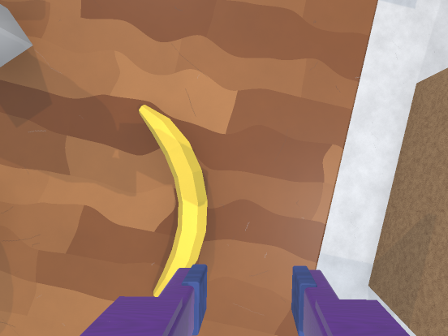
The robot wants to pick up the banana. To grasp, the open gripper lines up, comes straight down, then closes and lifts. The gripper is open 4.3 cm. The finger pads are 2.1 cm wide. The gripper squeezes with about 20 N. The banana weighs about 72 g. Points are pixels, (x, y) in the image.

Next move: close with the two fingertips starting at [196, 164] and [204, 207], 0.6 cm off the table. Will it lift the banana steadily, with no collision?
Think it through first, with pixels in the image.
Way in: a finger hits the banana at [197, 211].
Answer: No.
